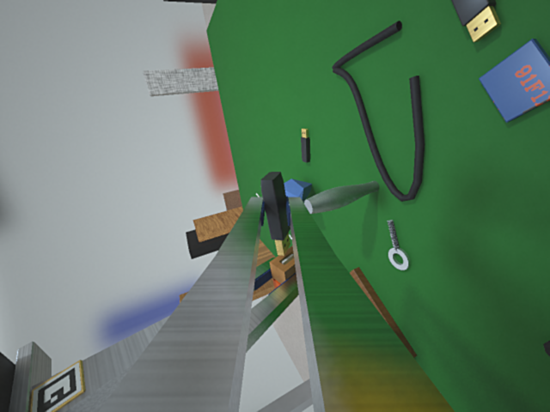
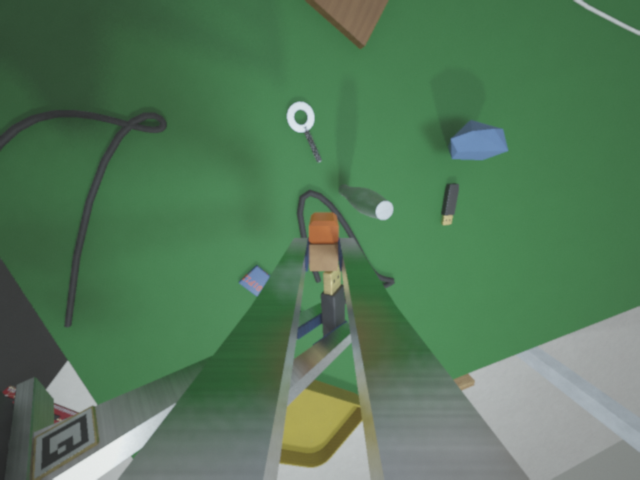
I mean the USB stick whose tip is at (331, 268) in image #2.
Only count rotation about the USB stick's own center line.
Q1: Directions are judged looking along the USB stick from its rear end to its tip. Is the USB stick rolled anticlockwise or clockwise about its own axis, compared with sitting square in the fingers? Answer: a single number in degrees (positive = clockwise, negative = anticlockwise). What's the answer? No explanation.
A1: 21.9

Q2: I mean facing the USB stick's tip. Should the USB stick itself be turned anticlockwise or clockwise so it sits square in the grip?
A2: clockwise

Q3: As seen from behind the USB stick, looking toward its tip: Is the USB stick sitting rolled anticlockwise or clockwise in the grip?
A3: clockwise

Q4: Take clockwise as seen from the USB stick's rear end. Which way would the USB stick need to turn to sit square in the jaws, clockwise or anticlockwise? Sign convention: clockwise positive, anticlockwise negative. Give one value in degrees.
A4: -21.9

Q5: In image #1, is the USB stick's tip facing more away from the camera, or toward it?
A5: away
